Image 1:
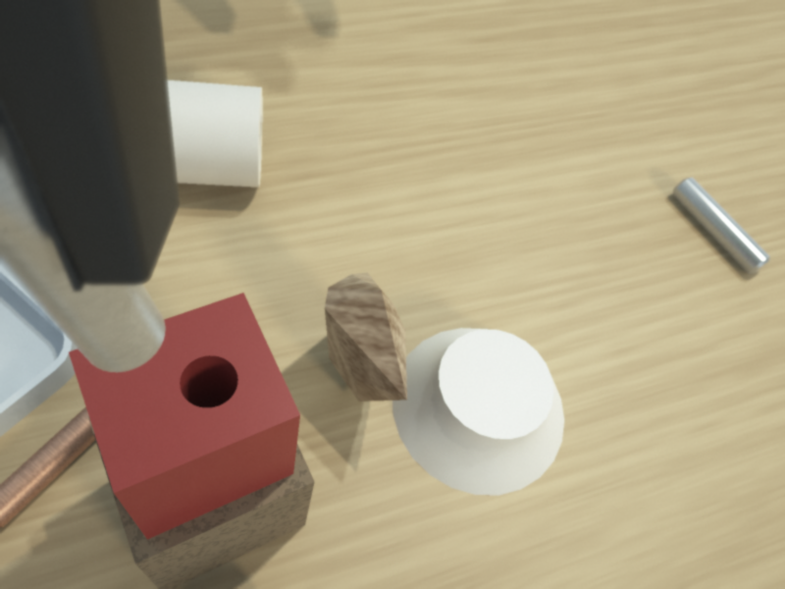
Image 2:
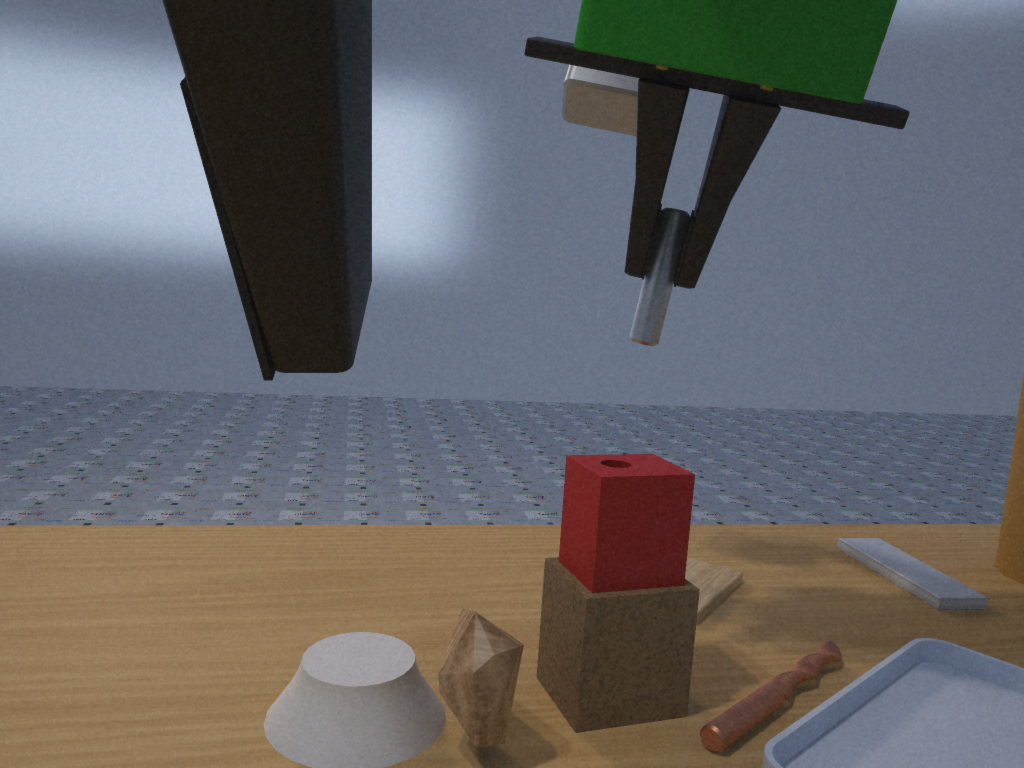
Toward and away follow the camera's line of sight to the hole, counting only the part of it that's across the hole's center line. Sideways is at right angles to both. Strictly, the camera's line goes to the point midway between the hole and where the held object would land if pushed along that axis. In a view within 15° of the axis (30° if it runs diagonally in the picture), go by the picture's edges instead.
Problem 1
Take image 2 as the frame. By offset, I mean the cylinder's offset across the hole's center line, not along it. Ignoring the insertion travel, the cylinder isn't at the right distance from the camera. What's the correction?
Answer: Bring it closer to the camera.
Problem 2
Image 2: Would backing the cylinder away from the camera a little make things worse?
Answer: Yes
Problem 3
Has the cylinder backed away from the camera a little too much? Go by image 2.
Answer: Yes
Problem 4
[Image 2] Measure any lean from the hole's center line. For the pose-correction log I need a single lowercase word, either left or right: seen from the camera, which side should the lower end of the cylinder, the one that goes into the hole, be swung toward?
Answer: right
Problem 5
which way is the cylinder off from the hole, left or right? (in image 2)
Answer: right
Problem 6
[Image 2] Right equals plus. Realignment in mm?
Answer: -6 mm
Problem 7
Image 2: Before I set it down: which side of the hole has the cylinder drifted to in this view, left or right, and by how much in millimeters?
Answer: Right, 6 millimeters
